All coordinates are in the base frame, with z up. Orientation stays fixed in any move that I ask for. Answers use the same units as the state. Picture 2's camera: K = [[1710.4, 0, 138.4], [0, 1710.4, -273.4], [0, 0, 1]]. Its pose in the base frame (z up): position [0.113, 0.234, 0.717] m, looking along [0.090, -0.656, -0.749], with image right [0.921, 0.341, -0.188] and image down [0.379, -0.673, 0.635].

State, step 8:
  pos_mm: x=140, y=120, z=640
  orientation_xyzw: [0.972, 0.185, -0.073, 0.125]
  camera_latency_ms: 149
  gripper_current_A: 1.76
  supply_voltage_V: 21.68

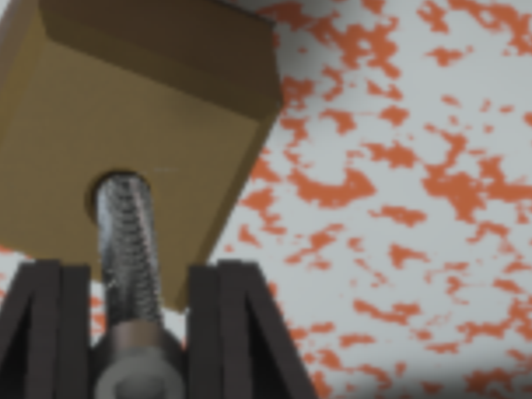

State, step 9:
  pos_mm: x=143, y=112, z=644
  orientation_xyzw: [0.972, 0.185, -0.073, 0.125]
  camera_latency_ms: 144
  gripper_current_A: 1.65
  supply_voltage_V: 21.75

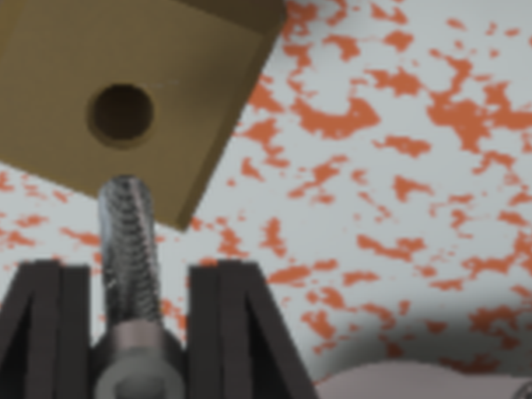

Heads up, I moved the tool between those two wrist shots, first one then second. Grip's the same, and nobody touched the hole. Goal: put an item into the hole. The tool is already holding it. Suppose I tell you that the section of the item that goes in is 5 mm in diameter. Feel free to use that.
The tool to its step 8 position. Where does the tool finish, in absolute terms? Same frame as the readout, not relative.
x=140, y=120, z=640
